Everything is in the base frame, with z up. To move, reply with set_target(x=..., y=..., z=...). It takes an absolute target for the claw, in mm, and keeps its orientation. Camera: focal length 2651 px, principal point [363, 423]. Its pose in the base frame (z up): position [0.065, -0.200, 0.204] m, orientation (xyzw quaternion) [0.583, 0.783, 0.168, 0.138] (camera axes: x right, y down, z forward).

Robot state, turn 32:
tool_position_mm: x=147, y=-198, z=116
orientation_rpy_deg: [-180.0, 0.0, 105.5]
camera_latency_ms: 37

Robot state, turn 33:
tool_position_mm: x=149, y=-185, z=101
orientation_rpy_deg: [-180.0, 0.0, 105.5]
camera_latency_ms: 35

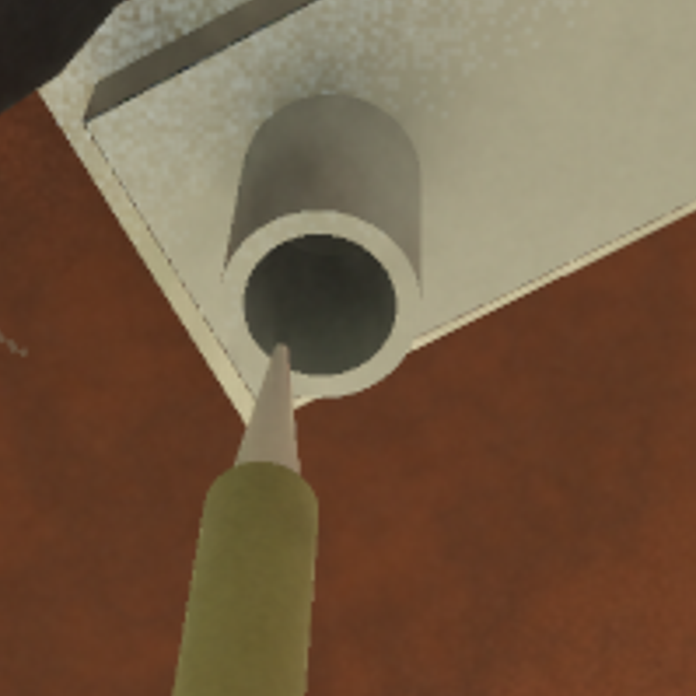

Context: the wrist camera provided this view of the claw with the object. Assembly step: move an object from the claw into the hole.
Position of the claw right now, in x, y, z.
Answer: x=149, y=-185, z=101

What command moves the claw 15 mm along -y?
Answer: set_target(x=149, y=-200, z=101)

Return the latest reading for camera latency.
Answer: 35 ms

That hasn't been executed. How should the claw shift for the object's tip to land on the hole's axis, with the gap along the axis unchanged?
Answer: set_target(x=148, y=-182, z=101)
